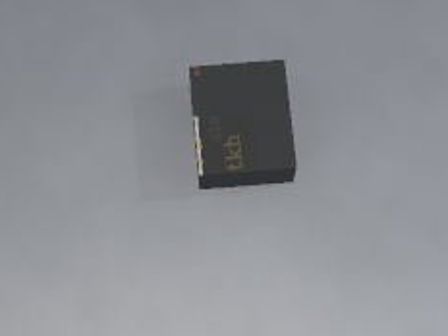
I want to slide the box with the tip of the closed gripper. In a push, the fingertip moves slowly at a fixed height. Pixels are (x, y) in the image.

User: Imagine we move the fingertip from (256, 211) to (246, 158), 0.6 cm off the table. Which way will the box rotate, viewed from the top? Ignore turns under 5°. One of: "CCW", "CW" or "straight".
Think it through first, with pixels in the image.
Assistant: In the image, it goes mostly up.
The center of mass is at (241, 124).
The push's line passes through the center of mass.
Pushing up, through the center of mass, slides it with almost no turn.
Answer: straight
